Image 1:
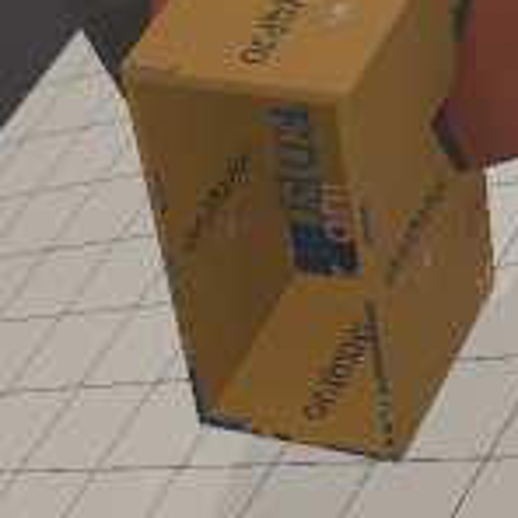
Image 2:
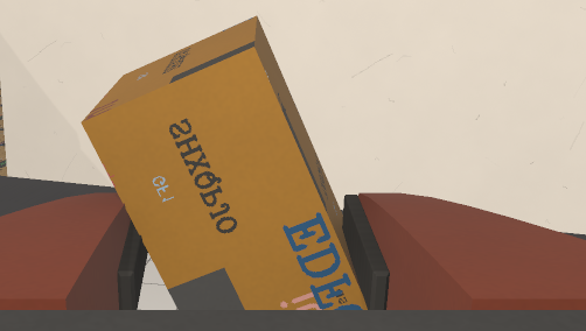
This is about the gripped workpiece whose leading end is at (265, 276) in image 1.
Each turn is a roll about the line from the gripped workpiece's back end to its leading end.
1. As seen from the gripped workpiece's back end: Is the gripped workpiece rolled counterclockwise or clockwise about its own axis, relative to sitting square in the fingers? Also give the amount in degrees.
Counterclockwise, 24.3 degrees
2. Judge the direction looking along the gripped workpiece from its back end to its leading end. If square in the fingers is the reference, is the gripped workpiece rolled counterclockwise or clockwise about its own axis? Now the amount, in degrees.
Counterclockwise, 24.3 degrees
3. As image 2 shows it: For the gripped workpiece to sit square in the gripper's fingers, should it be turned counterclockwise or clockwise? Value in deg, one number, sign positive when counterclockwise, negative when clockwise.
-24.3
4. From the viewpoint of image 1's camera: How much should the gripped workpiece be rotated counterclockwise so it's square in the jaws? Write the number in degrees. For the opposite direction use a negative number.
24.3
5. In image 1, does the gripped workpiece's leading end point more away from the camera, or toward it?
Toward
